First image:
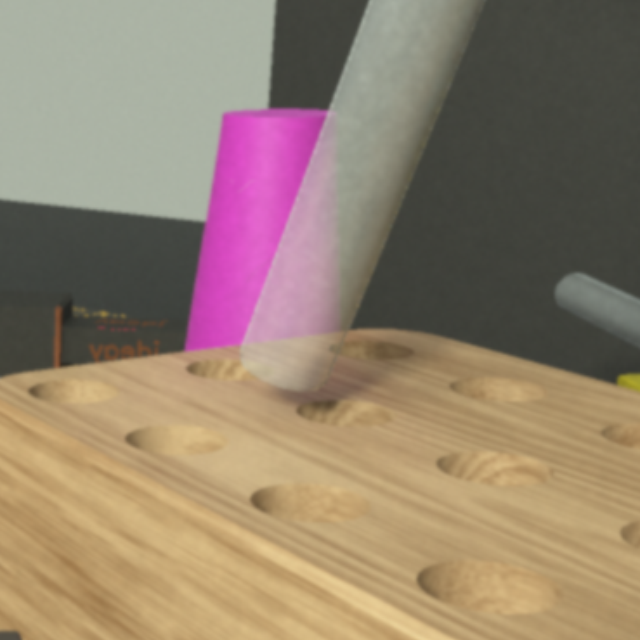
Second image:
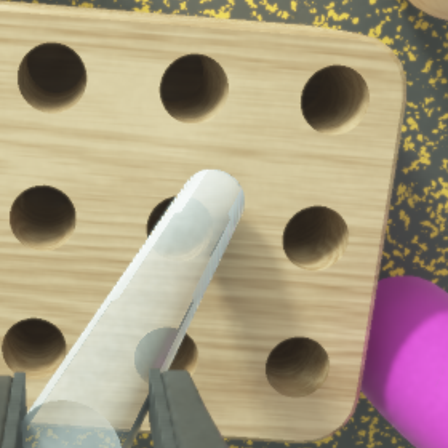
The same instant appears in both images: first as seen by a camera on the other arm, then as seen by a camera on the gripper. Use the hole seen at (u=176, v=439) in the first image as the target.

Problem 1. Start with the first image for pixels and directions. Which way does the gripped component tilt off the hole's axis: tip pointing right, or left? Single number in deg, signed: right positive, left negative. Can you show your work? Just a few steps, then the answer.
Tip at (281, 372)
30 mm back along its center line: (371, 141)
If it were straight, that would be at (300, 126)
The difference has a component of 70.4 px right
At about 8.81 px/mm, that's 70.4 / 8.81 = 8.0 mm
Its rear end leans asin(8.0 / 30) = 15° that way, so its tip points left
=> -15
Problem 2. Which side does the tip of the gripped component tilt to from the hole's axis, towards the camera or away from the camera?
away
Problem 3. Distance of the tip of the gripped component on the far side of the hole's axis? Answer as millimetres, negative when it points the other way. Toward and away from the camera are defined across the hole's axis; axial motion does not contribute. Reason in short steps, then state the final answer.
Tip at (281, 372), hole at (176, 439)
Gap along the axis ≈ 5.0 mm
Pushed straight in, it lands at (278, 410)
Its miss has a component of 33.5 px away from the camera
Scale that way ≈ 2.24 px/mm
Offset = 33.5 / 2.24 = 15.0 mm
=> 15.0
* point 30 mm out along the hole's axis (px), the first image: (189, 184)
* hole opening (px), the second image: (194, 89)
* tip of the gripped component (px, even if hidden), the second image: (213, 199)
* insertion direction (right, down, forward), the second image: [-0.01, -0.29, 0.96]
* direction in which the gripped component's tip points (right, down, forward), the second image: [0.27, -0.39, 0.88]
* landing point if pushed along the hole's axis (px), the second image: (210, 194)
